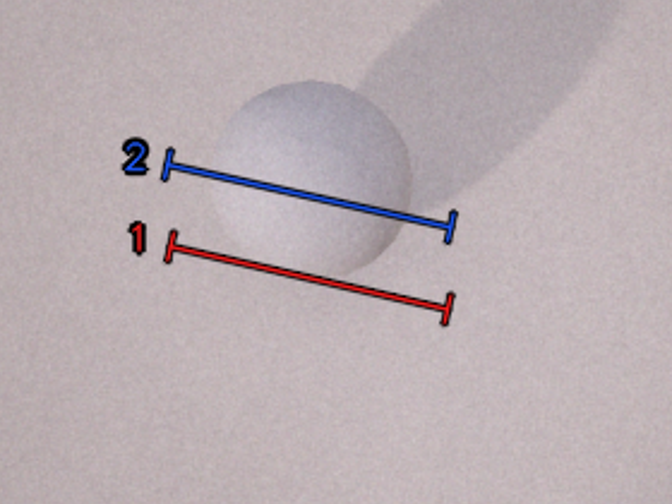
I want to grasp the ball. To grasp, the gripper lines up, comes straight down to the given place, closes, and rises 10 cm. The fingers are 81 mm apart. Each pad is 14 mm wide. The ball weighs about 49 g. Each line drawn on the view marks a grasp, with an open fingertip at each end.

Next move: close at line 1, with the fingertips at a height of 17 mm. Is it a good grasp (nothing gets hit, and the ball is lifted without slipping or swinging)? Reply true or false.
false
